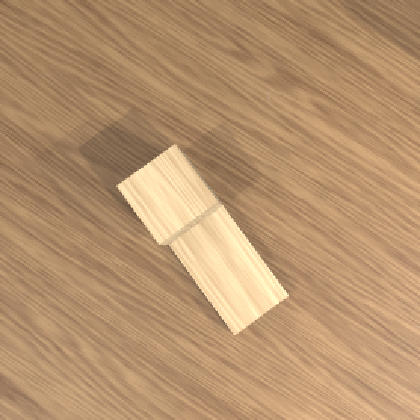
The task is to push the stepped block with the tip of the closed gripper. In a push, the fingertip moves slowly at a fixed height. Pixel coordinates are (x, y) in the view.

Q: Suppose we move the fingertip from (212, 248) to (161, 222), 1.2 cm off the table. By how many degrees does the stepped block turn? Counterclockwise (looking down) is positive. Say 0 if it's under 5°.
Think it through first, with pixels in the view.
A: In the view, it goes mostly left.
The center of mass is at (189, 217).
The push's line passes below the center of mass.
Pushing left, below the center of mass, turns it clockwise.
Answer: -11
